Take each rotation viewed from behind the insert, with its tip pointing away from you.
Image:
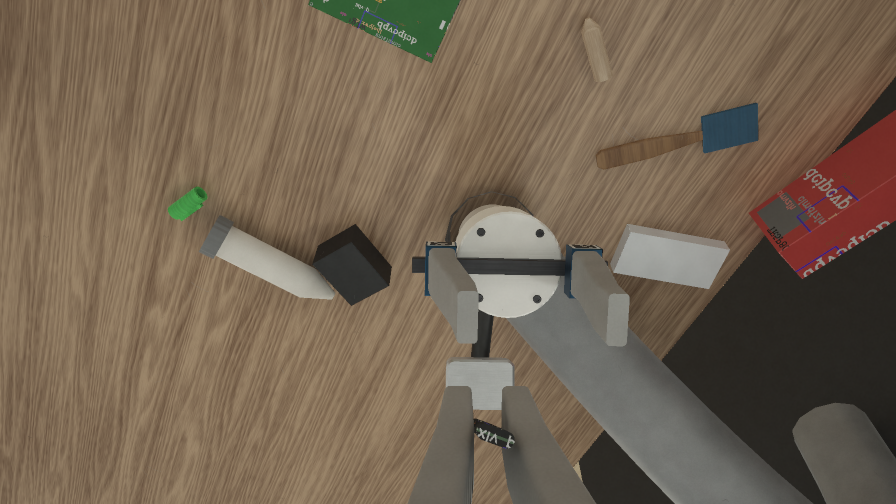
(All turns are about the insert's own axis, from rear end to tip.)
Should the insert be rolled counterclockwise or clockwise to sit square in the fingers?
counterclockwise
